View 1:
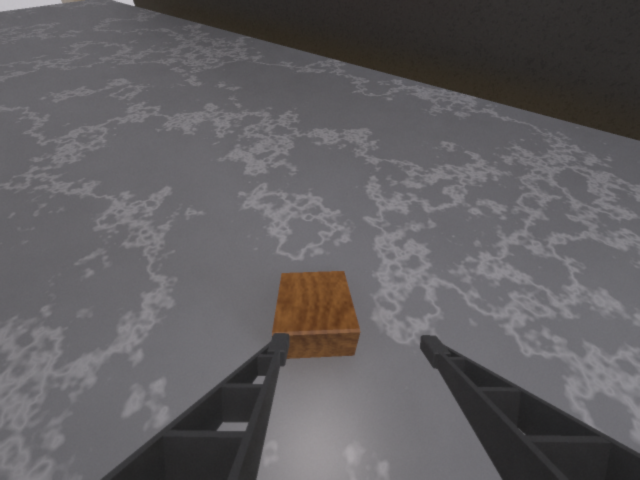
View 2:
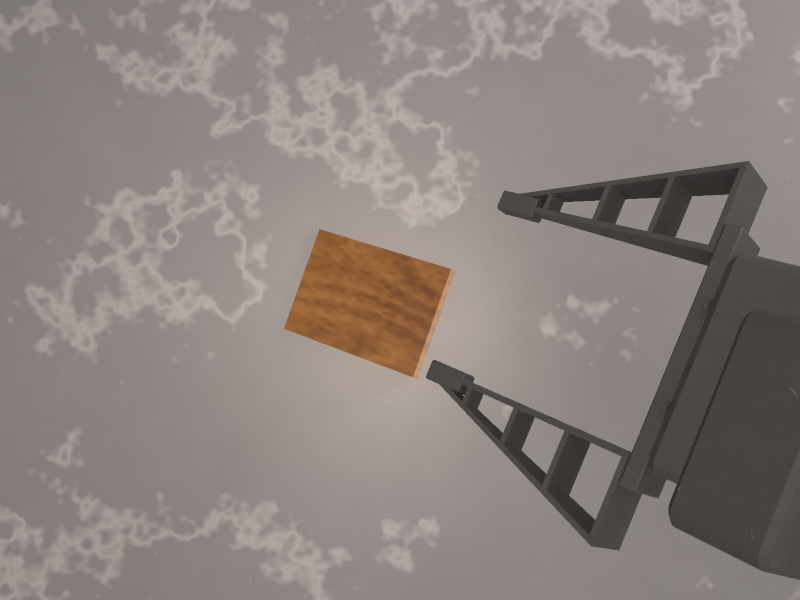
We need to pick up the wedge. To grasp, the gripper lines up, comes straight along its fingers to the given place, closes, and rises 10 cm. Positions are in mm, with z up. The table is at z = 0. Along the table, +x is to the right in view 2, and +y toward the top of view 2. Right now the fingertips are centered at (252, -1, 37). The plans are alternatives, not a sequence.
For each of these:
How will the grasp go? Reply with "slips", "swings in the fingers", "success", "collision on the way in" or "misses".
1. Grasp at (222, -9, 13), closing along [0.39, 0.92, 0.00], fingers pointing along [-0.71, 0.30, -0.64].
success
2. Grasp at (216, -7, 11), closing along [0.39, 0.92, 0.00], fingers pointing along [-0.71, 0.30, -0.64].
success
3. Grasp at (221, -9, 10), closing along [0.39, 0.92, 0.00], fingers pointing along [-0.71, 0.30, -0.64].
success
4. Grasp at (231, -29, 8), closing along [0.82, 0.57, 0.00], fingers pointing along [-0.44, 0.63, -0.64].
slips
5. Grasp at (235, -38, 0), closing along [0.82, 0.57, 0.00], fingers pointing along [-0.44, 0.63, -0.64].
collision on the way in
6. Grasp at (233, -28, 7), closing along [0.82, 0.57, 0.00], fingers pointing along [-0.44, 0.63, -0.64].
slips
